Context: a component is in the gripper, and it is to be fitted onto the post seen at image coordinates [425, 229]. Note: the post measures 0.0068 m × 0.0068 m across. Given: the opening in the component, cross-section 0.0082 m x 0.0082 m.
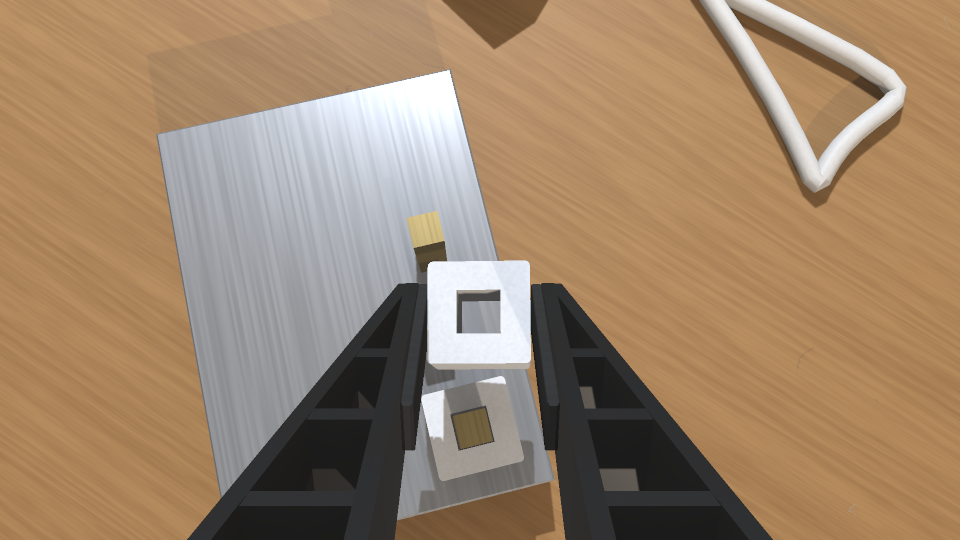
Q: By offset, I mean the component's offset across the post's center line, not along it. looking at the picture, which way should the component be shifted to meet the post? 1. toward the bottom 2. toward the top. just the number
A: 2
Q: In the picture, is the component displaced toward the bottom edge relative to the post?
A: Yes
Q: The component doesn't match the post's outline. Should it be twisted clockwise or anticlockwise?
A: anticlockwise
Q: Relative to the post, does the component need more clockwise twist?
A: No.
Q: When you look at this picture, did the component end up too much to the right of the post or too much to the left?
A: right
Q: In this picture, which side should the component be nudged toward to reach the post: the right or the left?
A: It should be nudged toward the left.
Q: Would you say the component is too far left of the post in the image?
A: No
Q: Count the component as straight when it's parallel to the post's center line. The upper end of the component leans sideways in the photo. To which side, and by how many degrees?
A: Left, 4°
